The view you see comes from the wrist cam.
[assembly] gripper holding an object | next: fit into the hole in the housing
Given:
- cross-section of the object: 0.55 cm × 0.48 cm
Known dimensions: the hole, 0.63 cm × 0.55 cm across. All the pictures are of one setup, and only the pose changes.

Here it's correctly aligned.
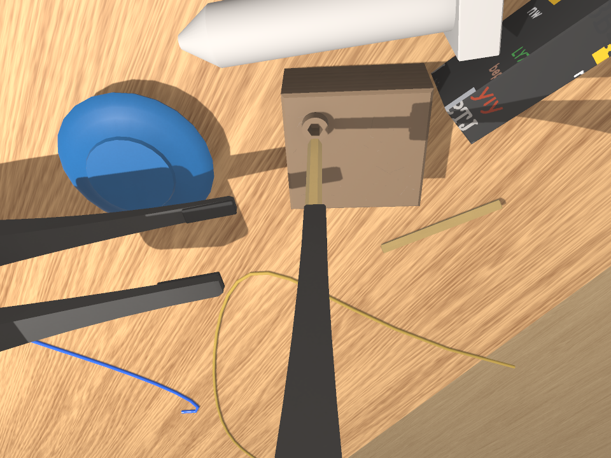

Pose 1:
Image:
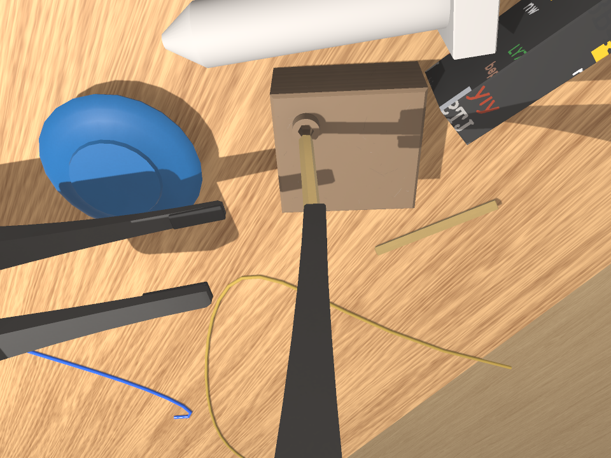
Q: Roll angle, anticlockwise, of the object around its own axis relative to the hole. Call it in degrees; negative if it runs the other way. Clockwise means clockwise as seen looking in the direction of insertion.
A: -10
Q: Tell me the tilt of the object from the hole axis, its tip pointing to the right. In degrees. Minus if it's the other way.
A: -3
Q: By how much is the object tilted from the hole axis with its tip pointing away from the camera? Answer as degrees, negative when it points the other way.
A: -1
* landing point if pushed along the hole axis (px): (305, 134)
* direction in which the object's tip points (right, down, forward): [-0.05, -0.67, 0.74]

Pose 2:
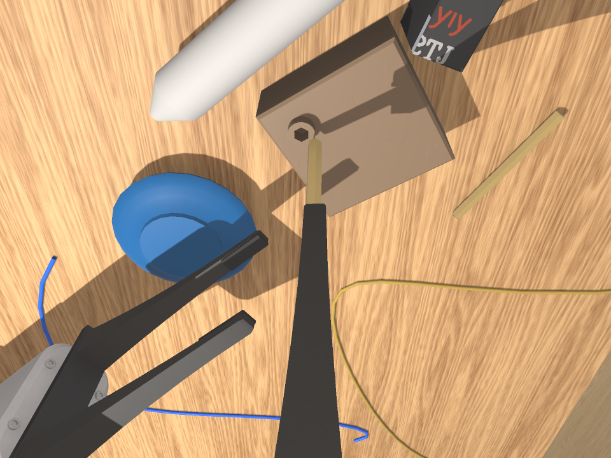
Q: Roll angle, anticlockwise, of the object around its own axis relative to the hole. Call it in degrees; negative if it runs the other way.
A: -12
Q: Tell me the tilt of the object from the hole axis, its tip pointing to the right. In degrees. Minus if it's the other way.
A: 0
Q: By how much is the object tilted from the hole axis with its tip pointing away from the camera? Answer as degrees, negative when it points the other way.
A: -1
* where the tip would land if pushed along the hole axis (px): (314, 139)
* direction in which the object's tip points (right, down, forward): [0.03, -0.65, 0.76]
